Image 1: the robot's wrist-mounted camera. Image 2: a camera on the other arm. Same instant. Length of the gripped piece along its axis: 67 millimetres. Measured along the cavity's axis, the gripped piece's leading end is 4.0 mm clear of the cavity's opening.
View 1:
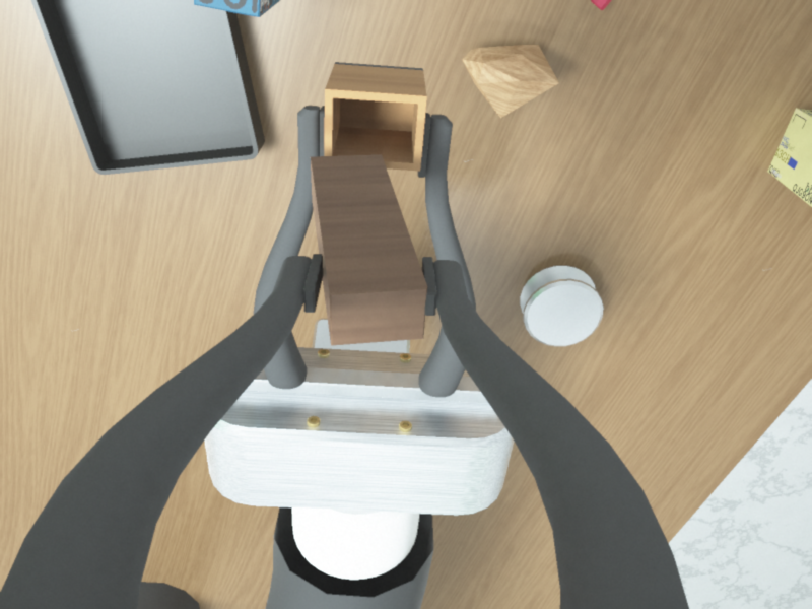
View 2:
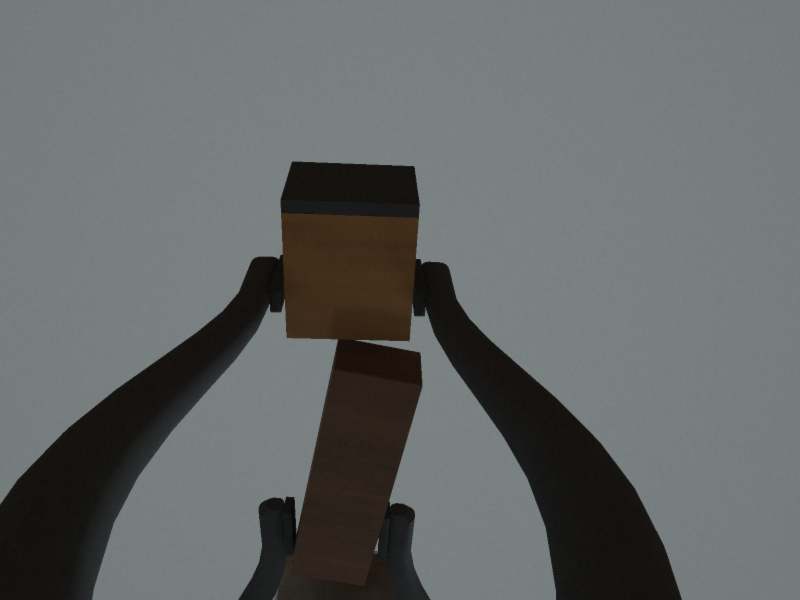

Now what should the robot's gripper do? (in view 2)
Tilt the gripped piece's back end 10 deg to the right and 4 deg away from the viewer, pivoting on its tip. Twist it 2 deg clockwise, as seen from its back end. Shift the gripped piece 7.2 mm to the left and 12.6 mm away from the viewer. Then guide it straight in.

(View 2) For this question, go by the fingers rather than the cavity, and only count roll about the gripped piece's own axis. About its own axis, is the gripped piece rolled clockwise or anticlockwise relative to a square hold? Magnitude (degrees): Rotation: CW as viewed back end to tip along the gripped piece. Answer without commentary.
0 deg
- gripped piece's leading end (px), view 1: (346, 177)
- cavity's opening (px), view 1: (374, 131)
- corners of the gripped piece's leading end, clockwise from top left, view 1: (310, 156), (381, 154), (380, 197), (312, 200)
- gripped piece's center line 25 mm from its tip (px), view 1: (356, 220)
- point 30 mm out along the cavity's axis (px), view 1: (370, 169)
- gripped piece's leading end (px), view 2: (379, 359)
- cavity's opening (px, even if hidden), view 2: (349, 313)
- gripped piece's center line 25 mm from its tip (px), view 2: (358, 443)
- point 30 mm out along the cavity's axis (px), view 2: (348, 408)
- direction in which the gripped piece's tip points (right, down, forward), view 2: [0.22, -0.87, -0.45]
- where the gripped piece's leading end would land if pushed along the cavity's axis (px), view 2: (380, 345)
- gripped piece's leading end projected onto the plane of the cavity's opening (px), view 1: (347, 172)

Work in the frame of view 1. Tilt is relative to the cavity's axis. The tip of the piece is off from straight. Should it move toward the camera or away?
away

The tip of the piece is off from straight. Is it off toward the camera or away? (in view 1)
toward
